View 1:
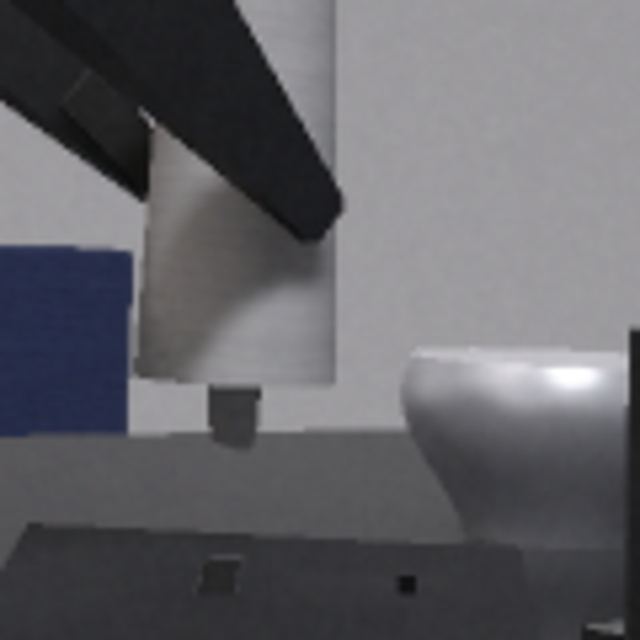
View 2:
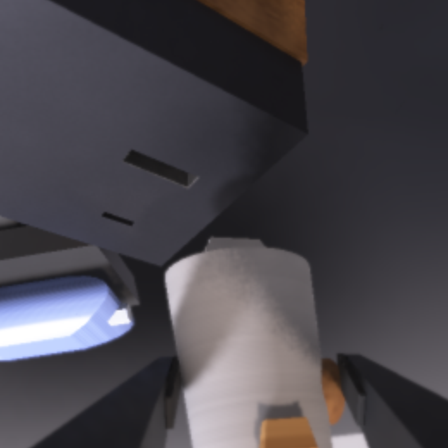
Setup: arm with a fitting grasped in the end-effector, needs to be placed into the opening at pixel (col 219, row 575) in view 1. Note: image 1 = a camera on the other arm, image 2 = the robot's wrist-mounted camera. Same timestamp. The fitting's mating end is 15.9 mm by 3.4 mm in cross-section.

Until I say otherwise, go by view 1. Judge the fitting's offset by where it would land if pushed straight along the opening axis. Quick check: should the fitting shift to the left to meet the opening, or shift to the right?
It should shift to the left.
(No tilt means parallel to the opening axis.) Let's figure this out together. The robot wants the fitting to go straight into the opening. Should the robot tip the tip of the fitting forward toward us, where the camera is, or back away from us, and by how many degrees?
Back away from us, 8 degrees.
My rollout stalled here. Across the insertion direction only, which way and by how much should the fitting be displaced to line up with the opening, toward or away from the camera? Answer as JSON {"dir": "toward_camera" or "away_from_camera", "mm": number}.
{"dir": "toward_camera", "mm": 20.1}
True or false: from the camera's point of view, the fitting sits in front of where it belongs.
False
